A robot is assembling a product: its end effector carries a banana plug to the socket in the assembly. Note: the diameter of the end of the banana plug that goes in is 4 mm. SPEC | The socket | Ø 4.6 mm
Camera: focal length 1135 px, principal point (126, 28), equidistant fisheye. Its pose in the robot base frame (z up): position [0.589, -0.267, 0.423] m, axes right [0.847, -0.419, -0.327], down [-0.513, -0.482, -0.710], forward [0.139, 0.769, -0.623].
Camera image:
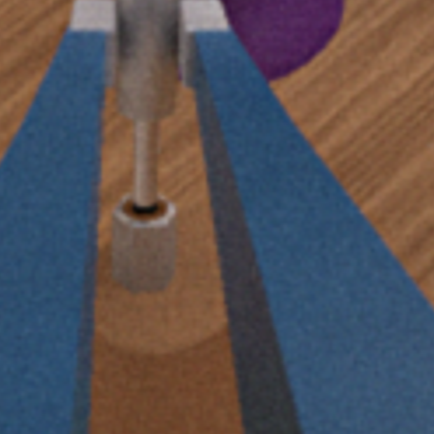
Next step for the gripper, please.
It's lined up and straight, so guide it straight in.
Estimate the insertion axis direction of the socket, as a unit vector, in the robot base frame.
[-0.41, -0.11, -0.91]
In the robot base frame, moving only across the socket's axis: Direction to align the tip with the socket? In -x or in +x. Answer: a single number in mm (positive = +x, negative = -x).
0
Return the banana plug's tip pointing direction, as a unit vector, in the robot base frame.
[-0.41, -0.11, -0.91]
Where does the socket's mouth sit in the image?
(144, 208)
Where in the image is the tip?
(145, 202)
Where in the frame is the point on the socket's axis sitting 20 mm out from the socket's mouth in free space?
(146, 101)
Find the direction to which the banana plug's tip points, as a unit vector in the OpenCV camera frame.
[0.00, 0.90, 0.43]
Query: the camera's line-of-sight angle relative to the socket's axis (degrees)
55.8
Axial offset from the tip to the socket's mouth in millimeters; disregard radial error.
1 mm
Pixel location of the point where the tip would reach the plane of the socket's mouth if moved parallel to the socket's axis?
(144, 209)
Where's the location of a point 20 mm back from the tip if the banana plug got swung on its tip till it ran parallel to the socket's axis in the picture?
(146, 95)
